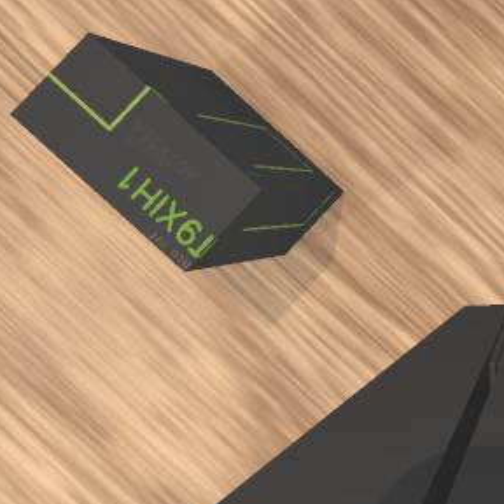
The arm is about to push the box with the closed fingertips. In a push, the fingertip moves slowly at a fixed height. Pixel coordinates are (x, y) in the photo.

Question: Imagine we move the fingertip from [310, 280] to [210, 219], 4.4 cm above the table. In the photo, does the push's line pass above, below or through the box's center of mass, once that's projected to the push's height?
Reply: Below it

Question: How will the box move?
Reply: It slides, and turns clockwise by about 15° (seen from above).
